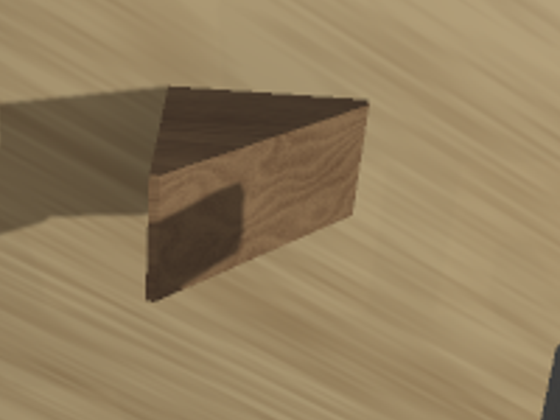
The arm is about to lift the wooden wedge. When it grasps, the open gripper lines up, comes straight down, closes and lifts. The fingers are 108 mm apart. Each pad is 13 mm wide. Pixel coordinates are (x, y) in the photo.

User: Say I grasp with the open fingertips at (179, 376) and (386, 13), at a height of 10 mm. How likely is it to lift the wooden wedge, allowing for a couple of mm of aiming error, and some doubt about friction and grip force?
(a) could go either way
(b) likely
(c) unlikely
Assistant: b
